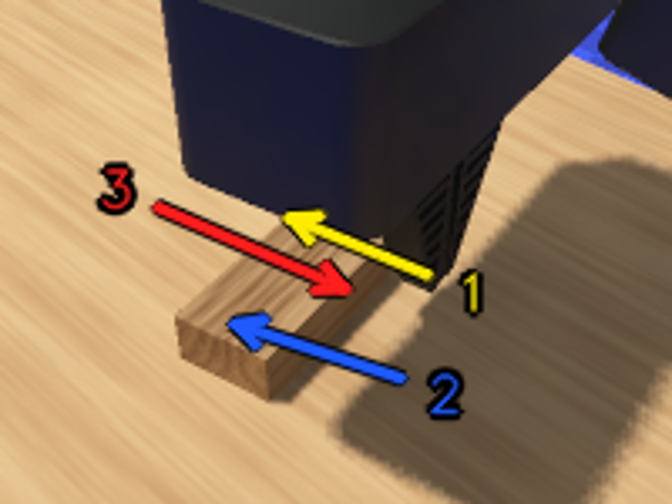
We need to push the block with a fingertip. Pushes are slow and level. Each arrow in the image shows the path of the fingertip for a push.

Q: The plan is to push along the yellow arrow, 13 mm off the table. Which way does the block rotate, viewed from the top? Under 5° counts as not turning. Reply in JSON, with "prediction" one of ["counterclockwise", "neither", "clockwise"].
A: {"prediction": "counterclockwise"}
